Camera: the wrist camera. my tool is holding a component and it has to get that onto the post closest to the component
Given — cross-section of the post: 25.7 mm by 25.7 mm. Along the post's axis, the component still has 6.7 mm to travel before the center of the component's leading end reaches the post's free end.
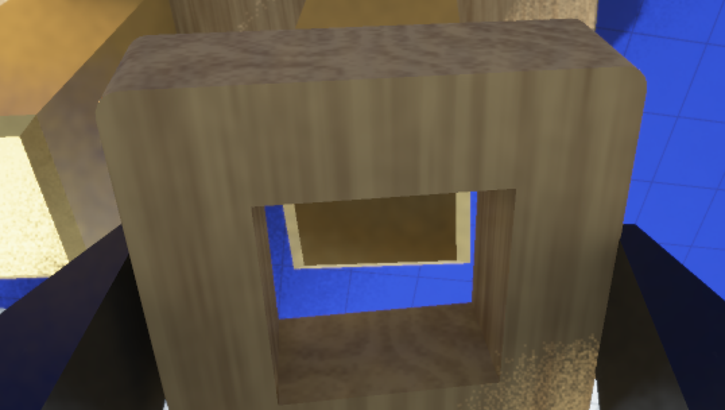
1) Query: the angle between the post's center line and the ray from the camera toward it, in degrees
31.8°
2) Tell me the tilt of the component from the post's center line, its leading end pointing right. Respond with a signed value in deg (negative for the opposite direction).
-8.2
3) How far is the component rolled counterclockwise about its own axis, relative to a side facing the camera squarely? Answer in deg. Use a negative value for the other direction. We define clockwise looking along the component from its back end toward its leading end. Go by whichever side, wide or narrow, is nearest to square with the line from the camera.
-7.9
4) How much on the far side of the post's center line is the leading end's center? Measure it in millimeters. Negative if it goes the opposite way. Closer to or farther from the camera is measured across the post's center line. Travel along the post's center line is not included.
+0.2
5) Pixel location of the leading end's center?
(373, 227)
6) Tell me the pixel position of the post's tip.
(374, 197)
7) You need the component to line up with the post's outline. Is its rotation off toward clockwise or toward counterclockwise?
It's off toward clockwise.
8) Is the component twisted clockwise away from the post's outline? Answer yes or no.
Yes
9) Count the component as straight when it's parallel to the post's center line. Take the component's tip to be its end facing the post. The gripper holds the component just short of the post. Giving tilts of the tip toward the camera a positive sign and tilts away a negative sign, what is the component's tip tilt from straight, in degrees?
-3.8°
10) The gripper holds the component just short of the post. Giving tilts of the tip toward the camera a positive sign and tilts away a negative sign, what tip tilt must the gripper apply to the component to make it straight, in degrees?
+3.8°
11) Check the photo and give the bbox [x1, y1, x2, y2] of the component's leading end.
[122, 16, 592, 395]
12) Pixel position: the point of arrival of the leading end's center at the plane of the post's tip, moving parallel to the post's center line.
(376, 199)
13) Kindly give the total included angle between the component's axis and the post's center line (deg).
9.1°
